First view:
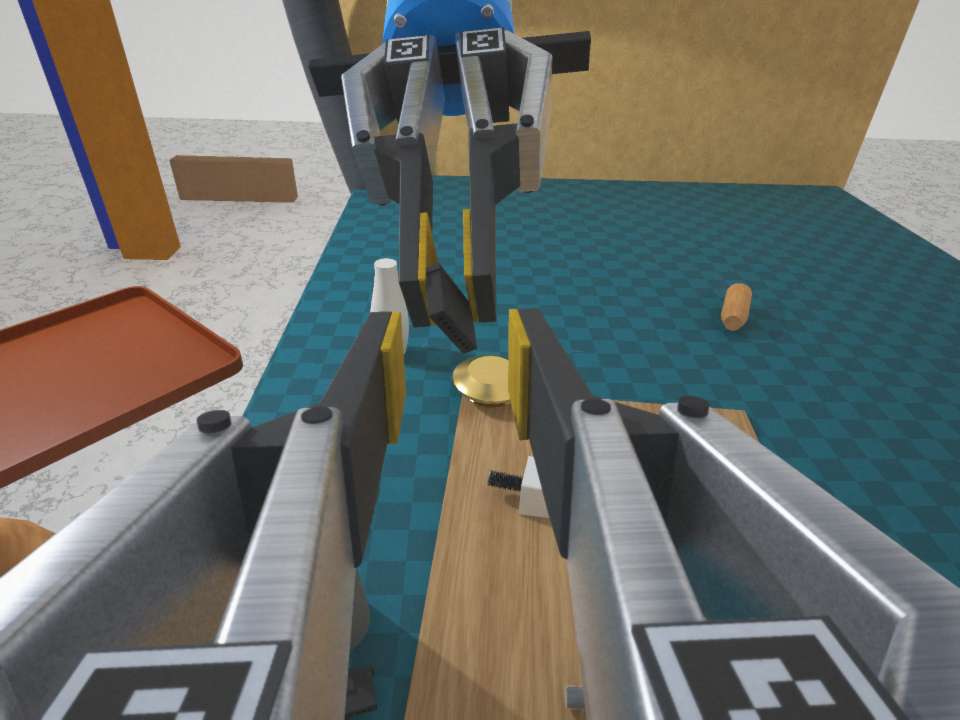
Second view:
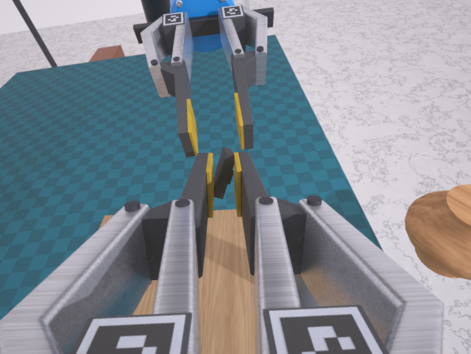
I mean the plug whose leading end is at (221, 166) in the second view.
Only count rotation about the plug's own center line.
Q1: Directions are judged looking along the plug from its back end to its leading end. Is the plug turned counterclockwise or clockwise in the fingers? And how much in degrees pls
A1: clockwise, 18°
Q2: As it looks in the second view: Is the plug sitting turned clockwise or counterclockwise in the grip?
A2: clockwise
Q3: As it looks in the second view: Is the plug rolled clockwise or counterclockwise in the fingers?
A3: clockwise
